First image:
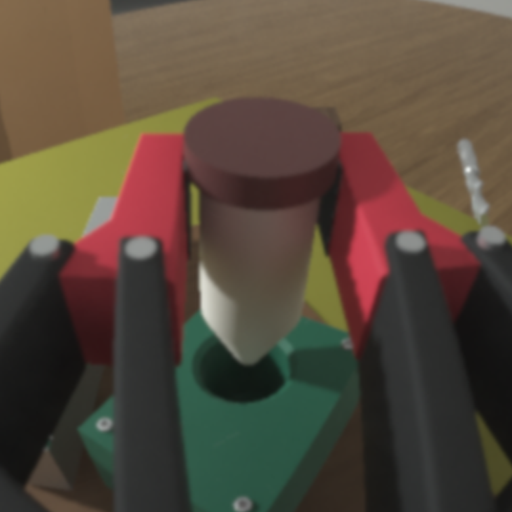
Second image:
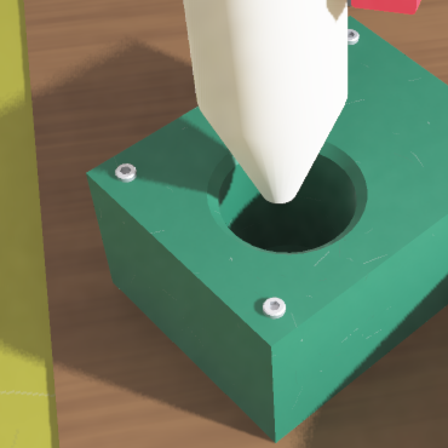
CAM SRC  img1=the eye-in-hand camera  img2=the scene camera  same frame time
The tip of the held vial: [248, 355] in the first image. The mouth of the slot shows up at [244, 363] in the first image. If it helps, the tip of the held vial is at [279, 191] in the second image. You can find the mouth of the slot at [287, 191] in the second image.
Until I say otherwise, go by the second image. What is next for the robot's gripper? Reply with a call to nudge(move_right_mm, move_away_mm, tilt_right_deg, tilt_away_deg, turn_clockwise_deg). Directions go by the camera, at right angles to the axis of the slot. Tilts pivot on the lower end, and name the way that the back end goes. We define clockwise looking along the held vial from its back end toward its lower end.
nudge(1.6, 1.3, 2, -6, 0)
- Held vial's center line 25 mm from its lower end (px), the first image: [252, 300]
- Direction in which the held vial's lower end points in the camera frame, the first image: [0.00, 0.86, 0.50]
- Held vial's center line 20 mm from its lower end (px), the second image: [273, 107]
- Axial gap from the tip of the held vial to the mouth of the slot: 1.5 mm
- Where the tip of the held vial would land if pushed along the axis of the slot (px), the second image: [279, 197]
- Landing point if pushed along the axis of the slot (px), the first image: [248, 358]
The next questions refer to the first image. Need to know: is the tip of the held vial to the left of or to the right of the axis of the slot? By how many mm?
1.1 mm right
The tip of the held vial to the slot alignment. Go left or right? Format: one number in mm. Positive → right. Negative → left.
-1.1
